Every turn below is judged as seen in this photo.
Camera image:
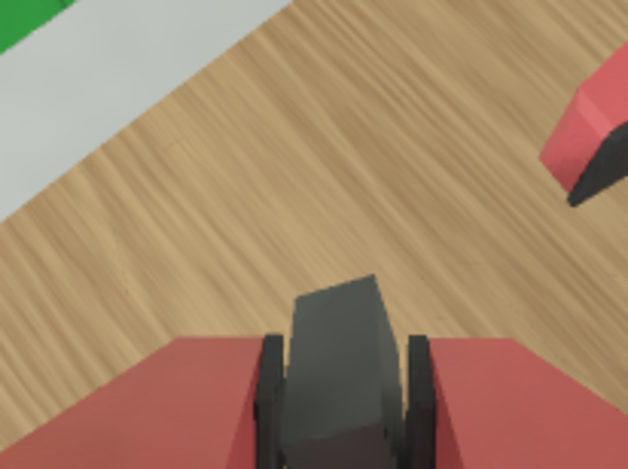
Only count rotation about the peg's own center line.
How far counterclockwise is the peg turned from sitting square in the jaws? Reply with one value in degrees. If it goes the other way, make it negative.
18
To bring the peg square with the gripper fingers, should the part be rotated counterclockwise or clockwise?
Clockwise
